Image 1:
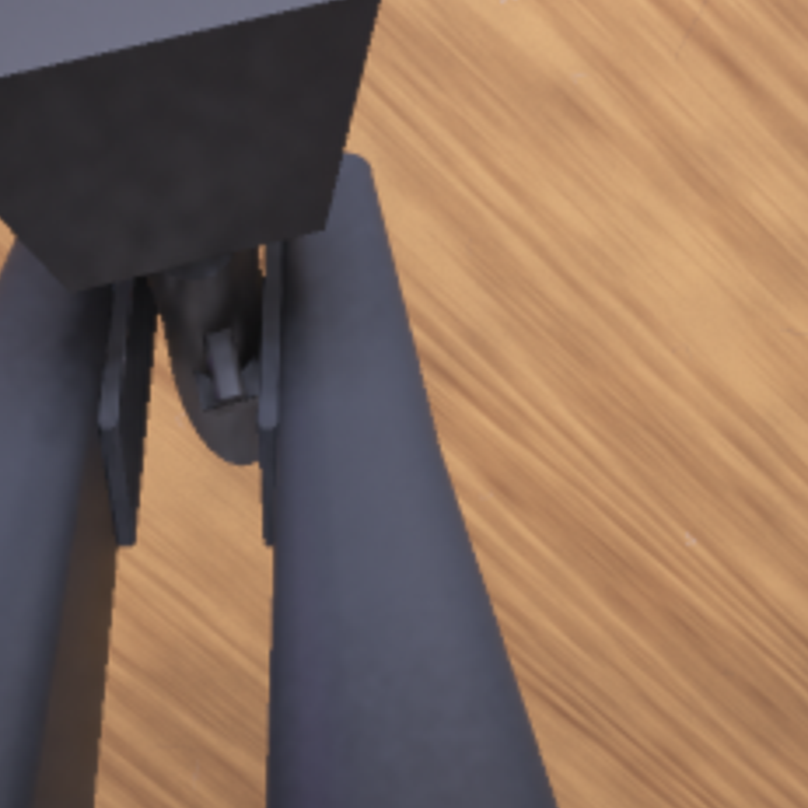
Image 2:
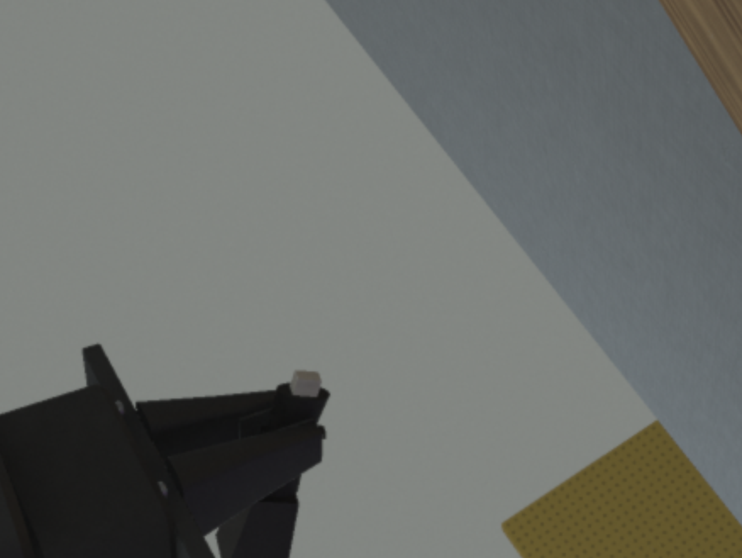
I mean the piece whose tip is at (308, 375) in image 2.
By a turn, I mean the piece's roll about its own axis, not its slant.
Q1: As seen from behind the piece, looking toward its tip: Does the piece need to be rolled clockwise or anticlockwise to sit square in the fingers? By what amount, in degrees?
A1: Clockwise, 14°
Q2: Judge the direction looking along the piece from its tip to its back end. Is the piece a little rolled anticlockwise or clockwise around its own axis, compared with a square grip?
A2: Clockwise
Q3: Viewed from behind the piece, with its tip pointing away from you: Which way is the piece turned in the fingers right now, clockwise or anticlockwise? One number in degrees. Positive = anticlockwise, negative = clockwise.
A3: 14
